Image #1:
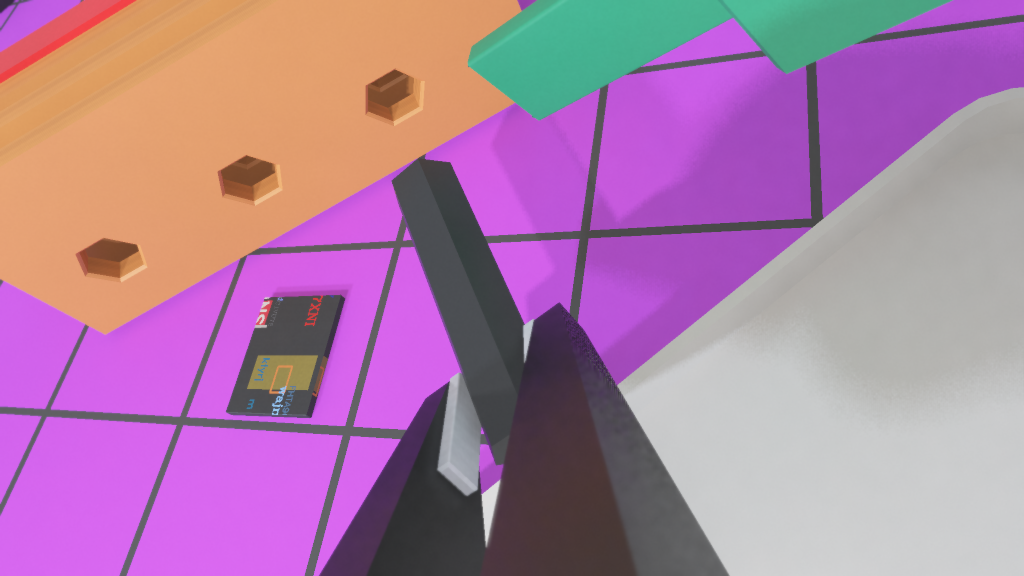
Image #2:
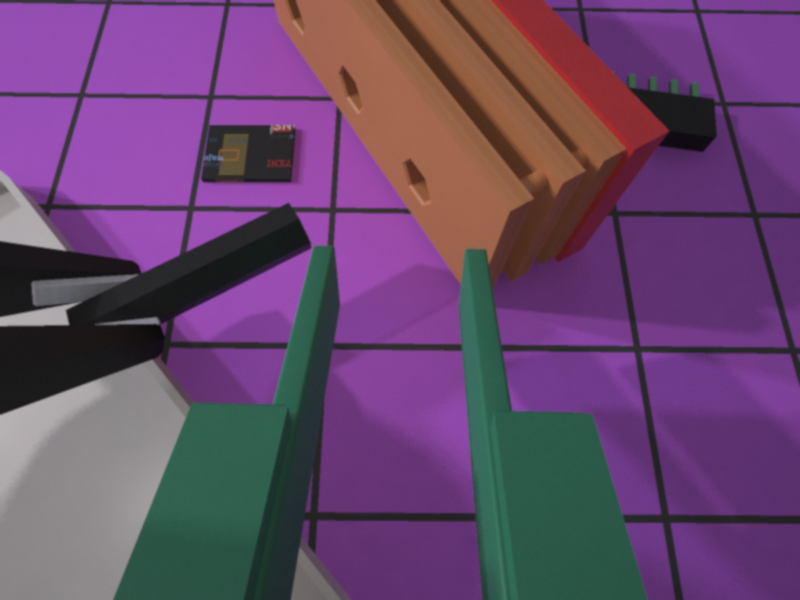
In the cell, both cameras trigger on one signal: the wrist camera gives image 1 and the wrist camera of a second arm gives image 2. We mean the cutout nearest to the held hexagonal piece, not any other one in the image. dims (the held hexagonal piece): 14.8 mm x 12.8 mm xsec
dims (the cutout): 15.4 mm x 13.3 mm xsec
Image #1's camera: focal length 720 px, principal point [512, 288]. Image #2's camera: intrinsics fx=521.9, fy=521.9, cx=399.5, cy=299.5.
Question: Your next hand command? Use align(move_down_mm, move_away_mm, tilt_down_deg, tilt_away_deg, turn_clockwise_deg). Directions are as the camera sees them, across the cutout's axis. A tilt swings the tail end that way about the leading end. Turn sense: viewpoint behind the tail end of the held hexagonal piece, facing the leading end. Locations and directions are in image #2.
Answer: align(3.9, 6.0, 0, 0, 14)
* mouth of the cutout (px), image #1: [395, 98]
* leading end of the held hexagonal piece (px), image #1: [424, 184]
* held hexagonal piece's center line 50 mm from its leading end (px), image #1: [504, 376]
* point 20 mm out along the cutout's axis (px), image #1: [416, 148]
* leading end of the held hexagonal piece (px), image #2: [300, 225]
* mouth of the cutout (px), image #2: [416, 182]
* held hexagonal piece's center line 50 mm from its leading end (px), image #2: [131, 309]
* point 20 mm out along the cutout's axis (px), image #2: [360, 211]
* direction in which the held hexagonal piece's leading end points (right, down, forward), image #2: [0.86, -0.47, 0.20]
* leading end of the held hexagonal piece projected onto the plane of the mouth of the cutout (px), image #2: [417, 168]
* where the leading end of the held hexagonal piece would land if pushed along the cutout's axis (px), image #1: [380, 78]
